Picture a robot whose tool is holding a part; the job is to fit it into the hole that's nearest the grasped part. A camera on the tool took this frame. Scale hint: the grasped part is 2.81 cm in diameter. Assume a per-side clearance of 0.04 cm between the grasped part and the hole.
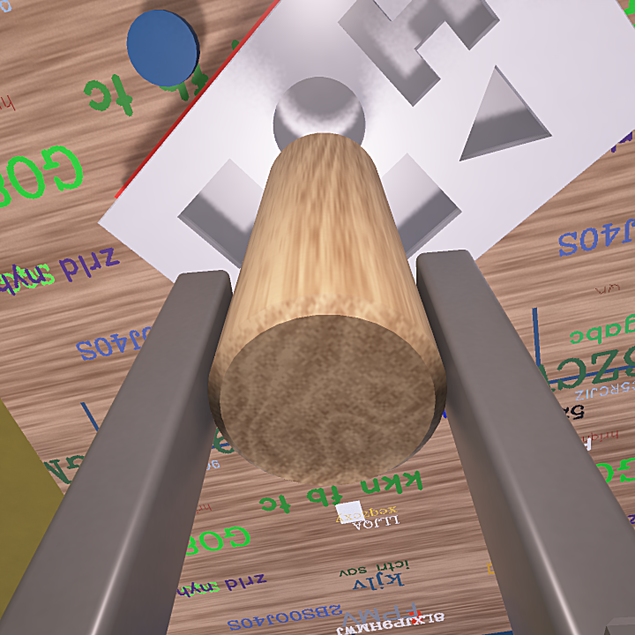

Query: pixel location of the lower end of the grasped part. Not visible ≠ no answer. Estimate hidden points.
(323,189)
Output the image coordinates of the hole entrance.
(319,126)
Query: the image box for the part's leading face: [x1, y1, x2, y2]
[274, 138, 372, 235]
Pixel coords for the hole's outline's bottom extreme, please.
(319,173)
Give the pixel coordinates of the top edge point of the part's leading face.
(323,138)
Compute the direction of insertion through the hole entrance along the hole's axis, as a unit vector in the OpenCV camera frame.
[0.00, -0.49, 0.87]
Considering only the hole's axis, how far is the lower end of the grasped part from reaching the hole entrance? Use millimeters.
Can't tell exactly from nearly end-on: about 35 to 54 mm. A look from the side would help.
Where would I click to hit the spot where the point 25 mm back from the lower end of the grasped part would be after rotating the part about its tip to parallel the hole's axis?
(324,223)
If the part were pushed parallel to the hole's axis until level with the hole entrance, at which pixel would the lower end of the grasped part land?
(322,149)
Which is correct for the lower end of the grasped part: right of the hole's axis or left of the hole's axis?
right
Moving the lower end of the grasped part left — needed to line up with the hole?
yes
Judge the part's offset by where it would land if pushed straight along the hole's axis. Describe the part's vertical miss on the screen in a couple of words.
Too far down
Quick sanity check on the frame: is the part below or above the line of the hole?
Below
